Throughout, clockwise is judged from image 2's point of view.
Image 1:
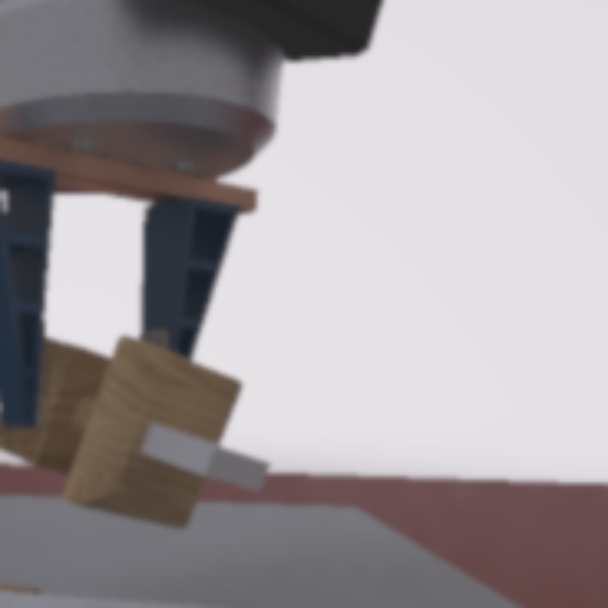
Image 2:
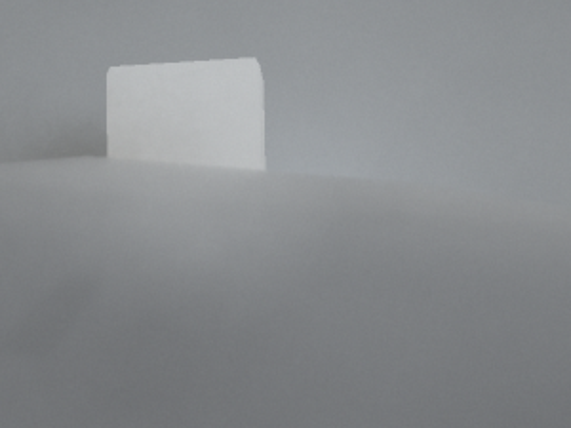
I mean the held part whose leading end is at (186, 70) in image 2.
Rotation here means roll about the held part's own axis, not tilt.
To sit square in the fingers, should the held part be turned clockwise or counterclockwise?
clockwise
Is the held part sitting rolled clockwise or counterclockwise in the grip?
counterclockwise
